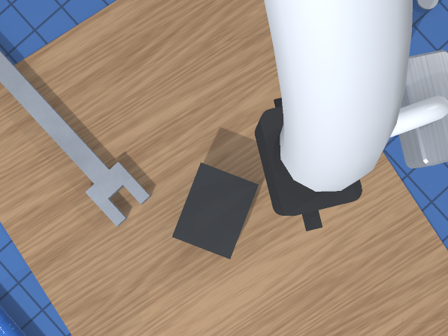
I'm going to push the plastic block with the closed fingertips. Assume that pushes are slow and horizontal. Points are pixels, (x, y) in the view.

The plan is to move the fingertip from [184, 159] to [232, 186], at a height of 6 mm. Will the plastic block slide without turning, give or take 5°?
No

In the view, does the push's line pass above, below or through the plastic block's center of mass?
Above it
